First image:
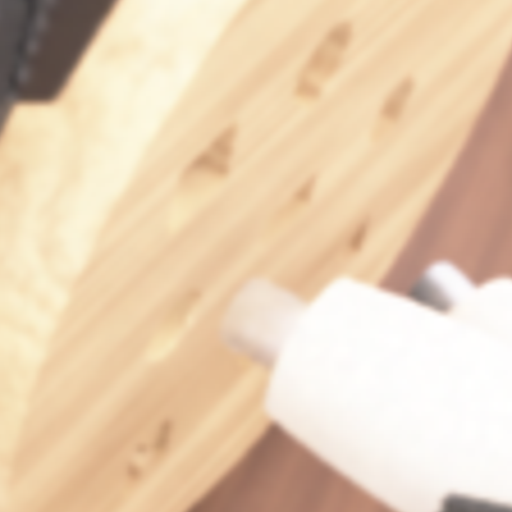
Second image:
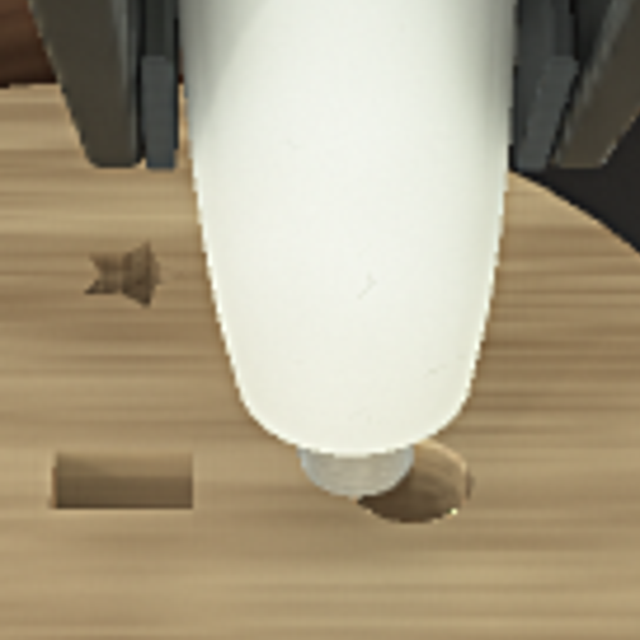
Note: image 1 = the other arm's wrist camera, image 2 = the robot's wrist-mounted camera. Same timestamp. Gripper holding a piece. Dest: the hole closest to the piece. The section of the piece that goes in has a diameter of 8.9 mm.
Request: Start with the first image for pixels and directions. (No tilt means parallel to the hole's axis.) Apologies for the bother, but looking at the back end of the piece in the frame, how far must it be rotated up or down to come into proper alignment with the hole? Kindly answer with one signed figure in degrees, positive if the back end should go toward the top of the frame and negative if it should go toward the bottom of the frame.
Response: -3°
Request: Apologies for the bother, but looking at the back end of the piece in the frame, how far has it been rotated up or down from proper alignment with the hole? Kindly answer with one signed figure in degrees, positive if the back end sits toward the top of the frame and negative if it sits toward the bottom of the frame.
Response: +3°
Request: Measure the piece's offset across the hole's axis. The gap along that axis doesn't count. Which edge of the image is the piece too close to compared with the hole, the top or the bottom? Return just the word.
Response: top
